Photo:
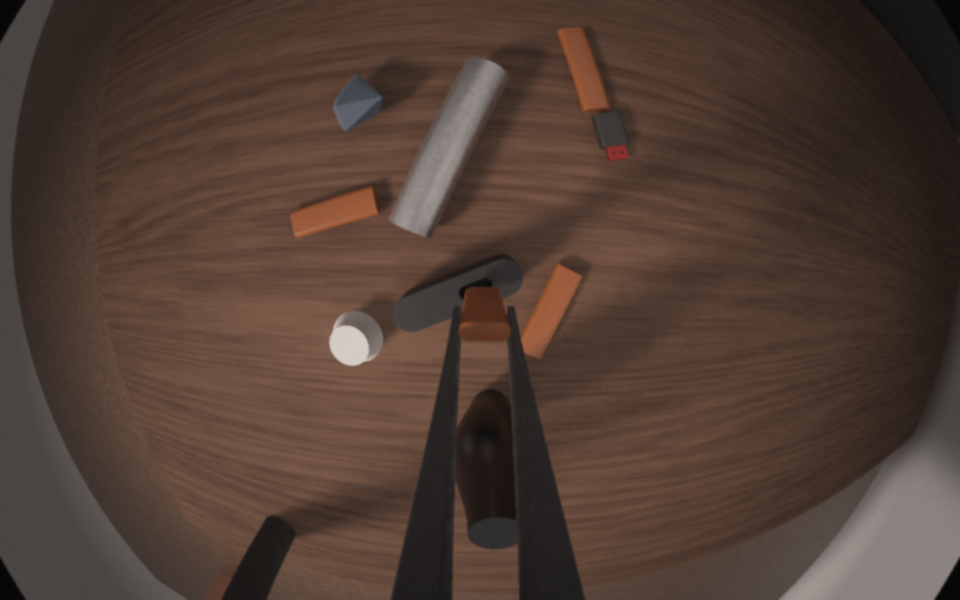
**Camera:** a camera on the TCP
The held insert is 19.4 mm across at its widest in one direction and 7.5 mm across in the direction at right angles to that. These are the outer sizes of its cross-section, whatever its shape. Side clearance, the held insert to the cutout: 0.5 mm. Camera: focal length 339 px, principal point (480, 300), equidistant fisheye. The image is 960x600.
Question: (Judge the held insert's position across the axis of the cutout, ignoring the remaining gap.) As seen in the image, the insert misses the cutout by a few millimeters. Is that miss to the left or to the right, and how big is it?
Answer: To the right, 4 mm

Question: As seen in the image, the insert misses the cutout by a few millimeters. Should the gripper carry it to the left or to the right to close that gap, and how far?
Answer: To the left, 4 mm

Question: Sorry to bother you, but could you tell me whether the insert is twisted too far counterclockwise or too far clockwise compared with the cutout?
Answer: Clockwise

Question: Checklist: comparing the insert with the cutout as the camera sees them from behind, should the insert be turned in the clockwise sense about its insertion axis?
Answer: No

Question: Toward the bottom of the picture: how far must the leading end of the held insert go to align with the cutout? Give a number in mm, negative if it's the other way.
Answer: -1

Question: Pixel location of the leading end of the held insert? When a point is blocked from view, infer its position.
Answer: (483, 293)

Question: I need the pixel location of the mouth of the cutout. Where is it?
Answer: (475, 289)

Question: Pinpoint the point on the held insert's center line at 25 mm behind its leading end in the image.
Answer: (483, 305)

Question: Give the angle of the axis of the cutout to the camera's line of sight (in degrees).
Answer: 12 degrees

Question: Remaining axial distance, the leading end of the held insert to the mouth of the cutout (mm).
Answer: Can't tell exactly from nearly end-on: roughly 0 to 21 mm. A side view would settle it.

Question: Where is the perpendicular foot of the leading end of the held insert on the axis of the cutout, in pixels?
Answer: (475, 292)

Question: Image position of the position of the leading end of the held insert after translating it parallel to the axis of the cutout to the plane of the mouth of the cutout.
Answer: (482, 290)

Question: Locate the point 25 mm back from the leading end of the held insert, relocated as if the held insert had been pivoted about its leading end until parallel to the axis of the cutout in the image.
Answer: (483, 305)
